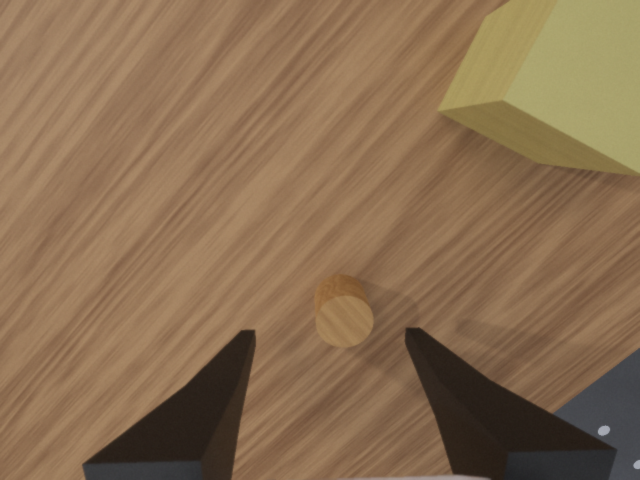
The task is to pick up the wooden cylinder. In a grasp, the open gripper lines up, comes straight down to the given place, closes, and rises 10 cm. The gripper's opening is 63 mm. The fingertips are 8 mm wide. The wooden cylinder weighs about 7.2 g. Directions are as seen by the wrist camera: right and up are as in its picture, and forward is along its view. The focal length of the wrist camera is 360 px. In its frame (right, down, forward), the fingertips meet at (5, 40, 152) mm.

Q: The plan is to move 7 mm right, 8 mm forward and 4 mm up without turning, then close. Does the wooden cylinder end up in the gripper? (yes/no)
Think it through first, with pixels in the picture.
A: Open fingertips: (275, 323) and (417, 321)
Their height above the table: 22 mm
Way in: clear.
The fingers overlap it by 3 mm from their tips.
Width at the pads: 24 mm
Once gripped, the pads press on it head-on.
Weight: about 7.2 g
Center of mass: (342, 309), 2 mm horizontally from the middle of where it's gripped
The pads can hold that.
Answer: yes
